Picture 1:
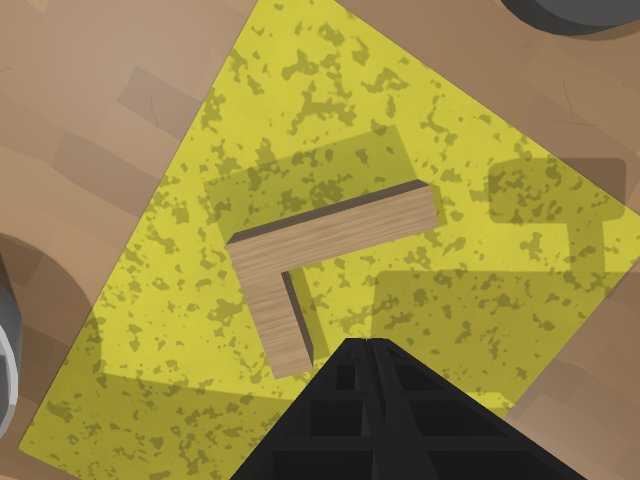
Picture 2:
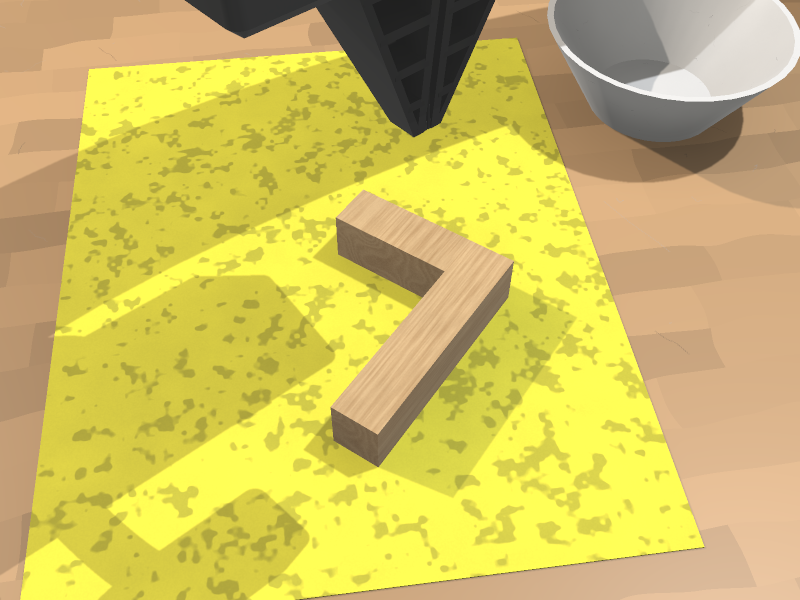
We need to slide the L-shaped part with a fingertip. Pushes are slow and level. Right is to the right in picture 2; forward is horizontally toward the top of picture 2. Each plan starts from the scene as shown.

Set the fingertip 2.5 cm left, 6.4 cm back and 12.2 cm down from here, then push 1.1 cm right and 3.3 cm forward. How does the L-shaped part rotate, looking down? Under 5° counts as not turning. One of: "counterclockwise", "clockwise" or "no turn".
no turn

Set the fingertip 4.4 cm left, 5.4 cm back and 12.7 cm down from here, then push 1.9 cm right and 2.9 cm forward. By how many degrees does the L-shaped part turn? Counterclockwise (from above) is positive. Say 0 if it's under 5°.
0

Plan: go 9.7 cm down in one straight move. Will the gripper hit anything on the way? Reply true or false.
false

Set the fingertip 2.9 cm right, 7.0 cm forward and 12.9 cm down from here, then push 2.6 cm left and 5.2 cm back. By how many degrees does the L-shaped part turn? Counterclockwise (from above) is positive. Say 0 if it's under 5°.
0

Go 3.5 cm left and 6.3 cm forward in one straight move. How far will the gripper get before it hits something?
All the way
